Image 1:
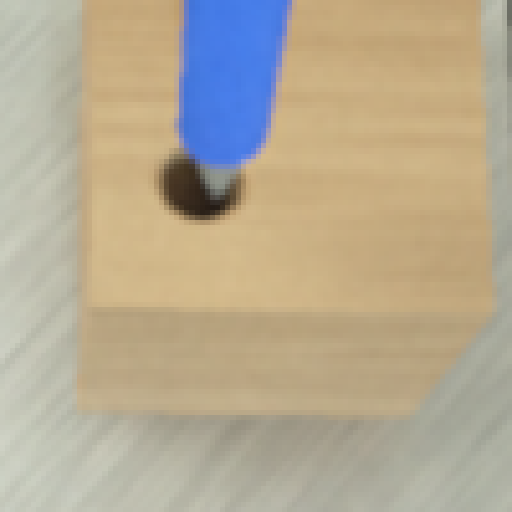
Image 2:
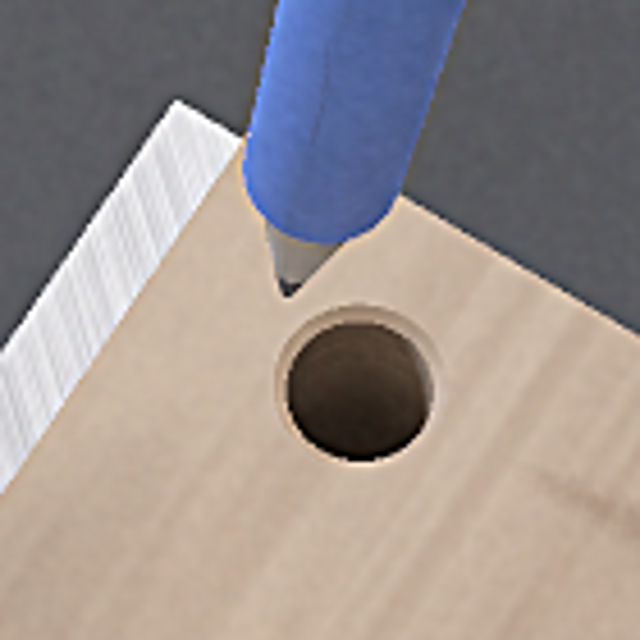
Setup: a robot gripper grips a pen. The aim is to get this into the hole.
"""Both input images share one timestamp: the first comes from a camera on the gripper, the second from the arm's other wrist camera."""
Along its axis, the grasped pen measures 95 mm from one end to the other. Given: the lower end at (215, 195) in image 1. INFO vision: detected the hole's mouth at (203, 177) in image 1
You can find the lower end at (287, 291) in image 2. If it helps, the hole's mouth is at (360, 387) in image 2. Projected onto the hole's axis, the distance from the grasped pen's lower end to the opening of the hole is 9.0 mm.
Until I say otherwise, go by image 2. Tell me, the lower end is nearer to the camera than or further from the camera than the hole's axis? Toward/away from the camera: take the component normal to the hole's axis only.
further
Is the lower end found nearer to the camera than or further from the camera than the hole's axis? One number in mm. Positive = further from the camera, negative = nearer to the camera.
1.8
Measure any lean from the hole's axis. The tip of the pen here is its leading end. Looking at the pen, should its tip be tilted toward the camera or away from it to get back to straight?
away
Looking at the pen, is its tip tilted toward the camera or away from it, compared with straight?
toward
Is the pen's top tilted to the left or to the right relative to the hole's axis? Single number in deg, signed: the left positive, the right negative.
-3.0
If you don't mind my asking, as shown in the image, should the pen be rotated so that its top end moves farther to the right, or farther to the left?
Its top end should move 3.0° farther to the left.
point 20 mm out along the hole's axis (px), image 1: (223, 99)
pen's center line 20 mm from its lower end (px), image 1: (225, 108)
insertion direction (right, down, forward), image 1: [0.02, 0.23, 0.97]
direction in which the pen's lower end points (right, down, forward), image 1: [0.07, 0.27, 0.96]
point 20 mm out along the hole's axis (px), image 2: (387, 265)
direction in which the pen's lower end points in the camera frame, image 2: [-0.04, 0.26, 0.96]
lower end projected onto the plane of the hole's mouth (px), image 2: (280, 344)
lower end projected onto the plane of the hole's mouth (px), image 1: (206, 227)
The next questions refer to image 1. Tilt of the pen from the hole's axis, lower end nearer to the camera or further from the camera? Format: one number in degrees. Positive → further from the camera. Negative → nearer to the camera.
-1.1
